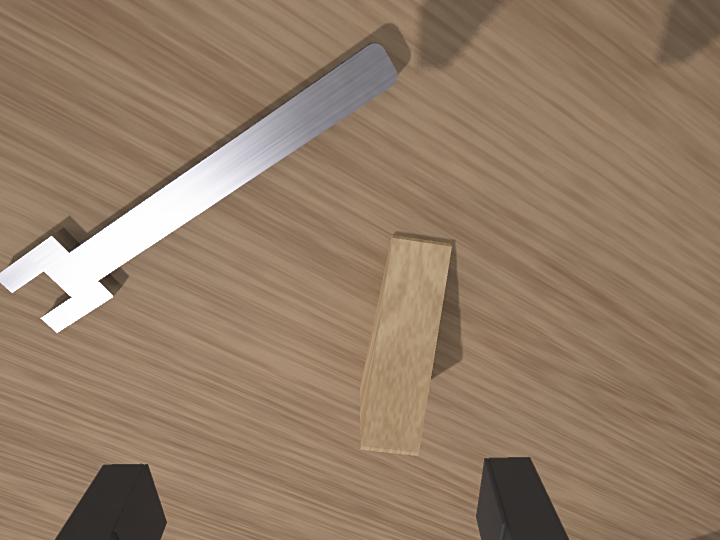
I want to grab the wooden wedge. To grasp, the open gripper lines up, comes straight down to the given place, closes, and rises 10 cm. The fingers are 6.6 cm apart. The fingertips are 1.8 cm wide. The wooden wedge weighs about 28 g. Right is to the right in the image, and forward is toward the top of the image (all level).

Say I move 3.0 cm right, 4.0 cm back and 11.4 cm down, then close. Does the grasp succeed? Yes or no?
Yes

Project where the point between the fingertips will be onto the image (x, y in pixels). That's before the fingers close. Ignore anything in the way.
(405, 330)

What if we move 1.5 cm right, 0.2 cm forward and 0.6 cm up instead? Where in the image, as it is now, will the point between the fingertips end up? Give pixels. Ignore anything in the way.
(395, 514)

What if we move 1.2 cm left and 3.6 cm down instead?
(285, 375)

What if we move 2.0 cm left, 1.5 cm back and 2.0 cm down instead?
(248, 459)
